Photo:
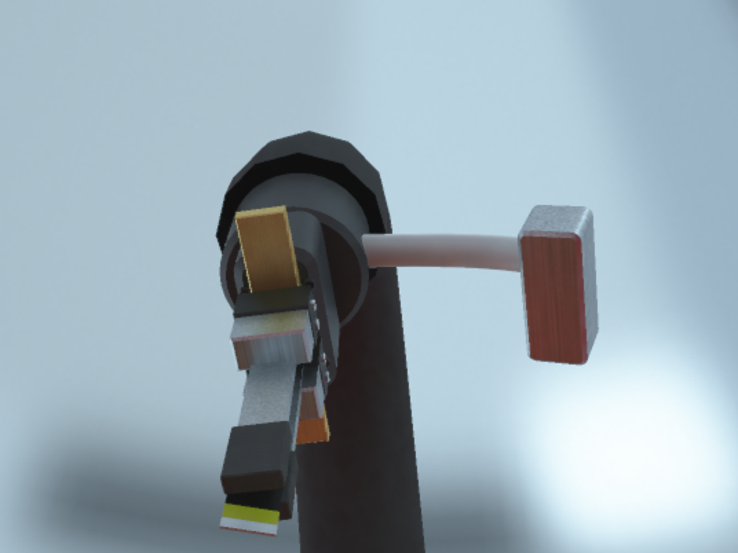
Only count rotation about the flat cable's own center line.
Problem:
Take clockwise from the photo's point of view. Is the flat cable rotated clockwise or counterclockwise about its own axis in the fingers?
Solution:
clockwise
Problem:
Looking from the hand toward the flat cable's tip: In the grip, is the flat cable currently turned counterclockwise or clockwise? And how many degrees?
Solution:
counterclockwise, 18°
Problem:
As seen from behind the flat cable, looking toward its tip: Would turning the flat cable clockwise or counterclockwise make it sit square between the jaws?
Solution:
clockwise
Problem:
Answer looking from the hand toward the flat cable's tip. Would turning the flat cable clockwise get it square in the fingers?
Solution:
yes
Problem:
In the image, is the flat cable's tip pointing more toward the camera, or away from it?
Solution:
toward
